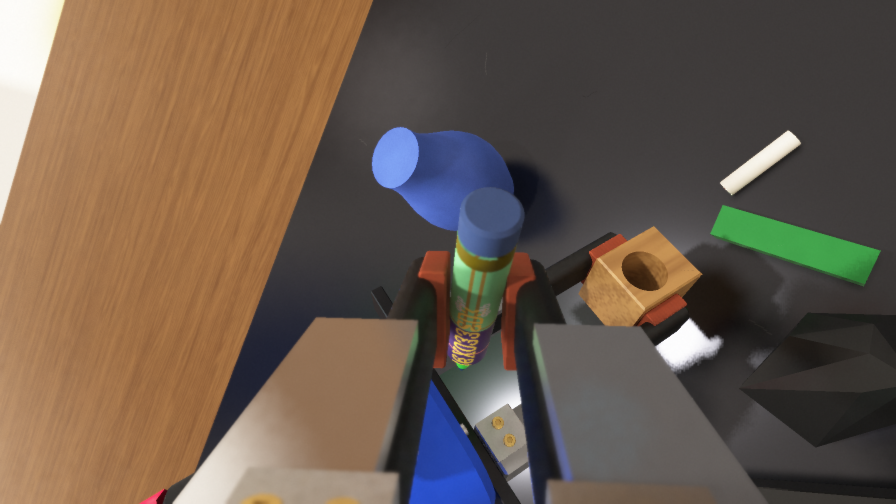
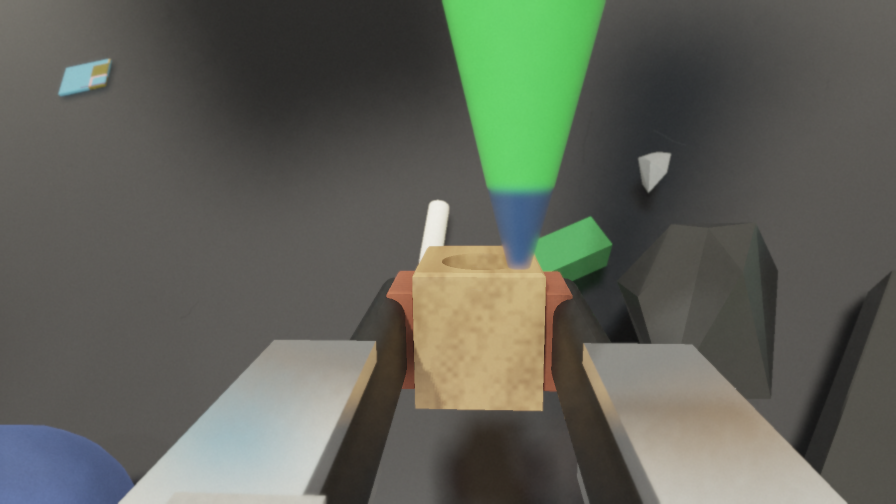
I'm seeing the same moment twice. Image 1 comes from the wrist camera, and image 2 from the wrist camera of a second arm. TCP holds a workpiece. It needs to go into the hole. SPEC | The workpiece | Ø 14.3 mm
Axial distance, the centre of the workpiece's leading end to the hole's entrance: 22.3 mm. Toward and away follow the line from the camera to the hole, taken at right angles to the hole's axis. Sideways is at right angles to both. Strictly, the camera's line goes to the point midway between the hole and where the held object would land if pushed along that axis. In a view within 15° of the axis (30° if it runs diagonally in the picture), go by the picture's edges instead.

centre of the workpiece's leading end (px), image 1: x=461, y=368
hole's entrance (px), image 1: x=644, y=270
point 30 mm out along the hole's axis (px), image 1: x=670, y=233
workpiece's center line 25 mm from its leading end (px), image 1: x=467, y=341
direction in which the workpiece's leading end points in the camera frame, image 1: [-0.05, 0.55, 0.84]
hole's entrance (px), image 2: x=481, y=261
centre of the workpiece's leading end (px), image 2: x=519, y=266
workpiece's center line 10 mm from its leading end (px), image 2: x=521, y=115
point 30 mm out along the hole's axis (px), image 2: x=482, y=147
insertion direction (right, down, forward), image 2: [0.01, 0.98, 0.19]
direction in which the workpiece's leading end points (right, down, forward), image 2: [0.01, 0.98, 0.19]
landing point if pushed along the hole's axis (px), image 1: x=457, y=388
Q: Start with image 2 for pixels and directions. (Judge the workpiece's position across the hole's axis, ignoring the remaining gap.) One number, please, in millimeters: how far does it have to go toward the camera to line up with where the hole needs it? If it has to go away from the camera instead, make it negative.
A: -105.9 mm
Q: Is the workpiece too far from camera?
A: No
